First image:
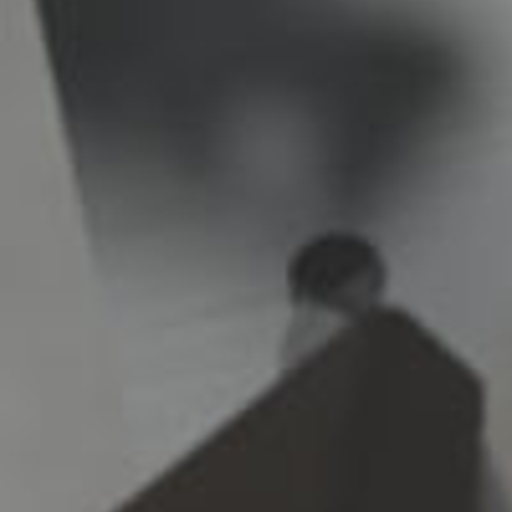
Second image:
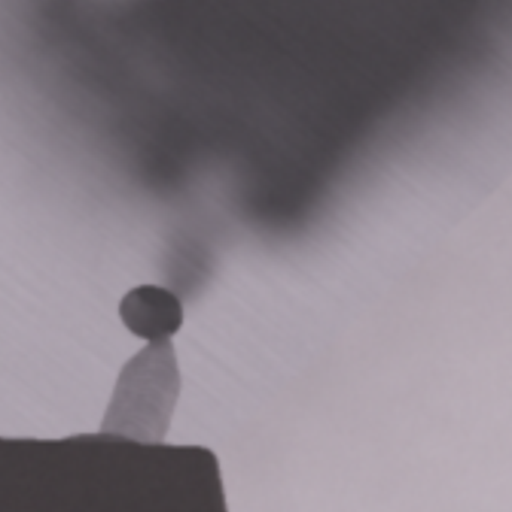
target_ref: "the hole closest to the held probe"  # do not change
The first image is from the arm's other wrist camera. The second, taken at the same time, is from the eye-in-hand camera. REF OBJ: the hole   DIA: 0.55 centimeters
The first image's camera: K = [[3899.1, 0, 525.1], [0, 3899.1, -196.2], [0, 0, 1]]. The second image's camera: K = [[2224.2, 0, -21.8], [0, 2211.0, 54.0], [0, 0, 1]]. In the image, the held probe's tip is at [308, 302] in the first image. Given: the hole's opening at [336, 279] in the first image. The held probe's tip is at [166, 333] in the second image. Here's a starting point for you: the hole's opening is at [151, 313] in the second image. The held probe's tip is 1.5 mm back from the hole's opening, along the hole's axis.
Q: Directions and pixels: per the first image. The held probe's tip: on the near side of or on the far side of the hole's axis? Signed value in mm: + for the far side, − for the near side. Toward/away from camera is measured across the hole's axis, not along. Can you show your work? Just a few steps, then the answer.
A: The first image: tip at [308, 302], hole at [336, 279]
The second image: tip at [166, 333], hole at [151, 313]
Let g be the gap along the axis, d the offset away from the first image's camera, and s the offset to the right in the first image
s ≈ -1.8 mm
In the first image it looks 0.7 mm out along the axis: 0.39 g + 0.92 d + 0.01 s = 0.7
In the second image it looks 1.2 mm out along the axis: 0.54 g - 0.8 d - 0.26 s = 1.2
Solving: g = 1.5 mm, d = 0.1 mm
Answer: +0.1
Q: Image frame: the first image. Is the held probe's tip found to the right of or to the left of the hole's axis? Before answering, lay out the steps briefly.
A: Tip at [308, 302], hole at [336, 279]
Gap along the axis ≈ 1.5 mm
Pushed straight in, it lands at [305, 291]
Its miss has a component of 33.7 px left
Scale that way ≈ 18.78 px/mm
Offset = 33.7 / 18.78 = 1.8 mm
Answer: left
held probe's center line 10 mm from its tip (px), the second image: [144, 396]
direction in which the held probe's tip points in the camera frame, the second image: [0.25, -0.39, 0.89]
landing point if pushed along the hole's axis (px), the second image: [169, 324]
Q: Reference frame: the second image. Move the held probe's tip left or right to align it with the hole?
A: left
